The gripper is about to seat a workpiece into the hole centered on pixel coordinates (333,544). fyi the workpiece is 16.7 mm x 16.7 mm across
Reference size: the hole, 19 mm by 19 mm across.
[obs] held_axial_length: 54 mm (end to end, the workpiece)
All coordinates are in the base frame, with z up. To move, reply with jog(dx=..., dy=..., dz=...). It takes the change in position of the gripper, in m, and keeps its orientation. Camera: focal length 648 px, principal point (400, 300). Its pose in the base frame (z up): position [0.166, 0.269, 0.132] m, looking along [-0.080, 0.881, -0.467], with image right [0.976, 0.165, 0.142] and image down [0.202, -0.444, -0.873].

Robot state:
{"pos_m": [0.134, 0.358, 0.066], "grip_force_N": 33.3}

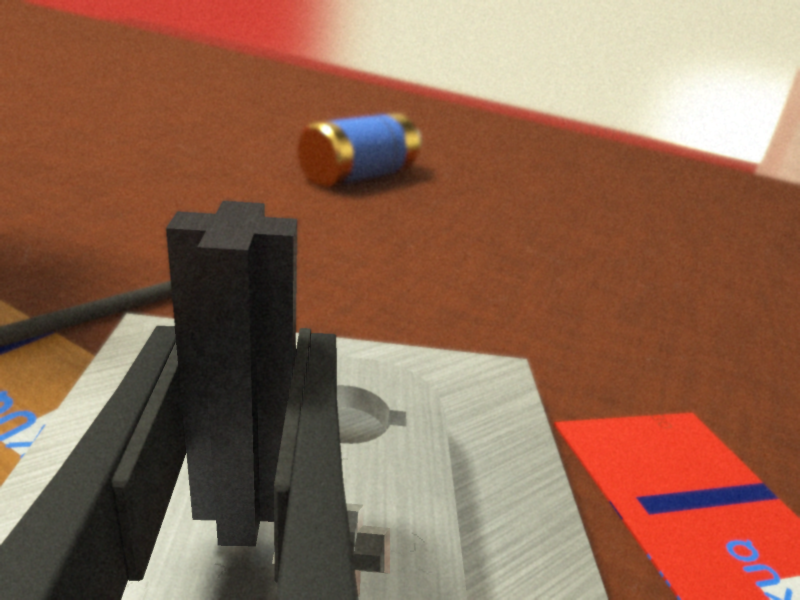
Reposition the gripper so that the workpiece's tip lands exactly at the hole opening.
jog(dx=0.016, dy=0.003, dz=-0.007)
